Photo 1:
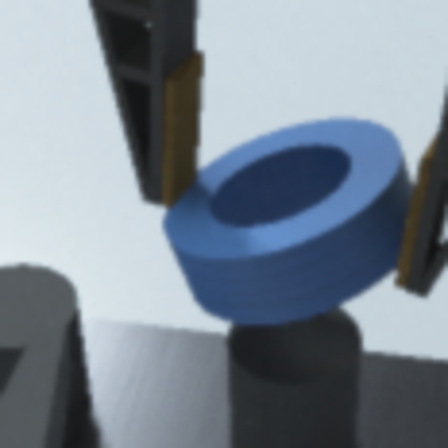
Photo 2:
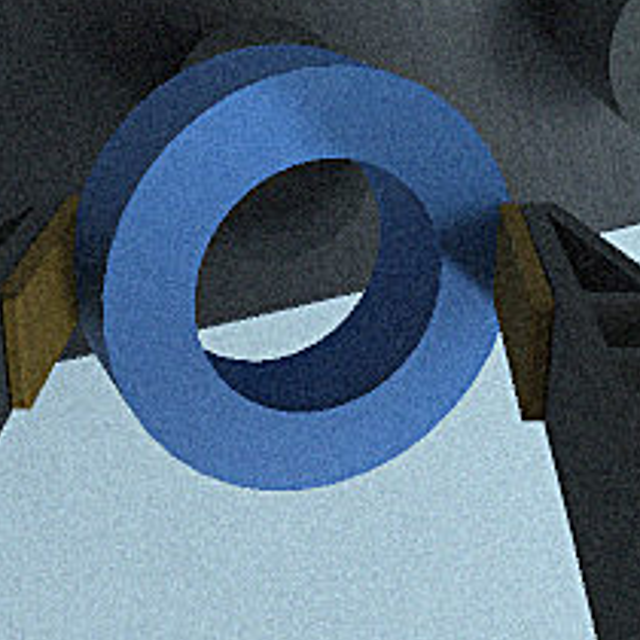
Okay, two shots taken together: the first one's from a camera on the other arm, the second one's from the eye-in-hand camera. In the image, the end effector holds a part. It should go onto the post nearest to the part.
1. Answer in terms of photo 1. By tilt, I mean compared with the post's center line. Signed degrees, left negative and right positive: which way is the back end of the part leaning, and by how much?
-19°

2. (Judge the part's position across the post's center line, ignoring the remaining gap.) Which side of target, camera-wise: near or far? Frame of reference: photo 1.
Far.

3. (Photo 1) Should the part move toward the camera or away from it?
toward

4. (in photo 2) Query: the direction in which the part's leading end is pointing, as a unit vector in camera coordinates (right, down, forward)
[-0.39, -0.27, 0.88]

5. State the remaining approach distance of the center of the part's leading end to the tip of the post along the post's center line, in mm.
14.3 mm

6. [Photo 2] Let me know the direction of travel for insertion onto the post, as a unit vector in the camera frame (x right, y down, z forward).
[-0.05, -0.32, 0.95]

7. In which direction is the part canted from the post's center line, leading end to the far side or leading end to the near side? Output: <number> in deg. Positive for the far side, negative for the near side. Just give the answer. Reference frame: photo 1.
-6

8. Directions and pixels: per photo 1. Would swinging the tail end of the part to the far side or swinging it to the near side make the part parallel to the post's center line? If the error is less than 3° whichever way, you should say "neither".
near side

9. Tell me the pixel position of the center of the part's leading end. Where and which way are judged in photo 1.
[304, 250]

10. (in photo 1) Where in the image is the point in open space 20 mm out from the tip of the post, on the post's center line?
[295, 233]

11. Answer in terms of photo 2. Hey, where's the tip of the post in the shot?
[265, 161]

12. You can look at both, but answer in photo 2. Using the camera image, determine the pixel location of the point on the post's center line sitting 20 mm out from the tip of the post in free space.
[270, 228]

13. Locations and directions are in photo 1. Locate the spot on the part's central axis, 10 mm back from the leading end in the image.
[283, 194]

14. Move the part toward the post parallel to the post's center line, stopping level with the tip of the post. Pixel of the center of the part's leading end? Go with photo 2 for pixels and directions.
[266, 197]

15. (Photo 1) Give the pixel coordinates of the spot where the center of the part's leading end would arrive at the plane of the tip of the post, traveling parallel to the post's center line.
[303, 323]

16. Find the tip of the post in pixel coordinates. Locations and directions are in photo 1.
[294, 337]

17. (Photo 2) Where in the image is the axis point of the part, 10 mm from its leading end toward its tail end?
[314, 282]

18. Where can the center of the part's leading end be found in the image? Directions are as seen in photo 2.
[269, 246]

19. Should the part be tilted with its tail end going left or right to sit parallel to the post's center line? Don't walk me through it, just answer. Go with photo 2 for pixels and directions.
left
